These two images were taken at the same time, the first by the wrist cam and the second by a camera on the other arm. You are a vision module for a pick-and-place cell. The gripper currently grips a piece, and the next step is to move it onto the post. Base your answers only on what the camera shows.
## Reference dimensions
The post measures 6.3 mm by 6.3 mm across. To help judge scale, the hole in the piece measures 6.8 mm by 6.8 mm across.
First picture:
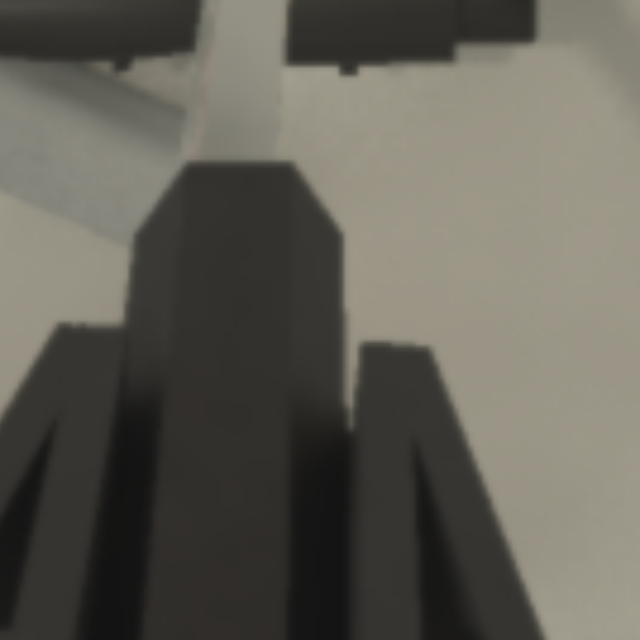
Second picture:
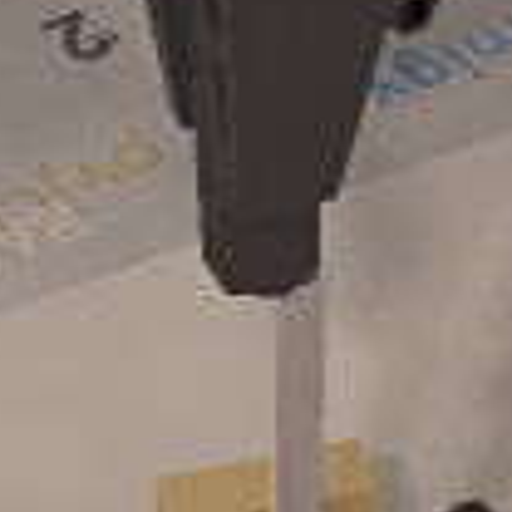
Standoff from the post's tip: 1 mm
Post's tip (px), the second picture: (296, 271)
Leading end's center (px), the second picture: (261, 265)
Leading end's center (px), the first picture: (238, 231)
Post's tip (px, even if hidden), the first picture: (214, 264)
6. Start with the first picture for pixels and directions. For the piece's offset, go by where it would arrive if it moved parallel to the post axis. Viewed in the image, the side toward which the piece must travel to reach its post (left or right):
Left
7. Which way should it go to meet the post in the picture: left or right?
Left
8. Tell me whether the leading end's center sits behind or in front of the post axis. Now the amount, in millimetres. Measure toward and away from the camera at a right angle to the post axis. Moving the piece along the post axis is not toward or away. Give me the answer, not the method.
In front, 4 mm
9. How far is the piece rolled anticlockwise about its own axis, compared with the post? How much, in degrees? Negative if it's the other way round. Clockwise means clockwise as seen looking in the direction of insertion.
-13
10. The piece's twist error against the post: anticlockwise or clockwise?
The twist error is clockwise.
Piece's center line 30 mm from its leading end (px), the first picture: (218, 631)
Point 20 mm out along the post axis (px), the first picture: (186, 508)
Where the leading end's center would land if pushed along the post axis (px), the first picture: (239, 221)
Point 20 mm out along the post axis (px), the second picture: (296, 131)
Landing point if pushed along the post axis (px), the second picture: (261, 271)
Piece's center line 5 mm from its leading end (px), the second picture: (260, 231)
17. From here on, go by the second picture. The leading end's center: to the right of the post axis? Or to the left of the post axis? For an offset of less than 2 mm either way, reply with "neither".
Left
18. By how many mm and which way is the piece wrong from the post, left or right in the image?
4 mm left
